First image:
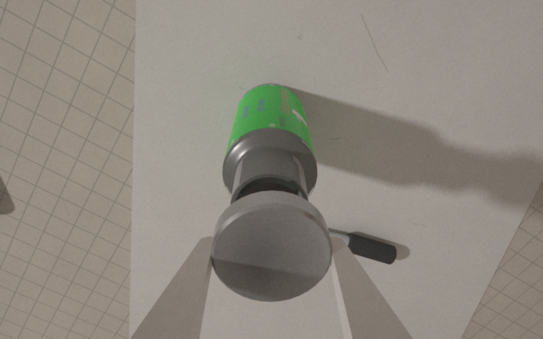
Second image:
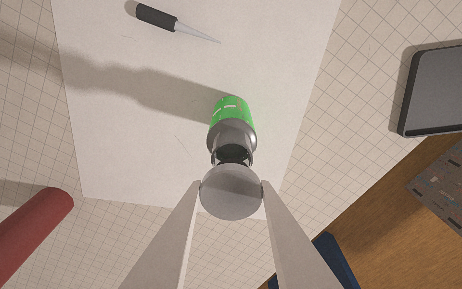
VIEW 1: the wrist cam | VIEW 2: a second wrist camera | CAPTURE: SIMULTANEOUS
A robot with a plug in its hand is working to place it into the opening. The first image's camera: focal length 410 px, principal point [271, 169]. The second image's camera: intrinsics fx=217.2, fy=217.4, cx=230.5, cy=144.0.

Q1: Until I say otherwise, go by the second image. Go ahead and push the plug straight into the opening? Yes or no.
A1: No. Tilt the plug's rear end 2.1° to the right, pivoting on its leading end. Move the plug 4.6 mm nearer to the camera. Then push it straight in.
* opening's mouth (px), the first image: [269, 208]
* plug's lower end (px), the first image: [269, 213]
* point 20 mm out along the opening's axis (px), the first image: [269, 237]
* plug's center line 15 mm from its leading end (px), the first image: [270, 237]
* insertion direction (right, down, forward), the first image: [0.00, -0.44, 0.90]
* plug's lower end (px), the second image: [232, 174]
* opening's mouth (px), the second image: [231, 160]
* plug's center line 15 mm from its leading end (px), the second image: [231, 187]
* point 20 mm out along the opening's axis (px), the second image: [232, 175]
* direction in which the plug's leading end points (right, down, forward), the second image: [0.04, -0.44, 0.90]
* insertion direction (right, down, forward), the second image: [0.00, -0.44, 0.90]
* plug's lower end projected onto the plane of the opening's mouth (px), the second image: [232, 165]
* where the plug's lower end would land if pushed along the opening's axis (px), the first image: [269, 198]
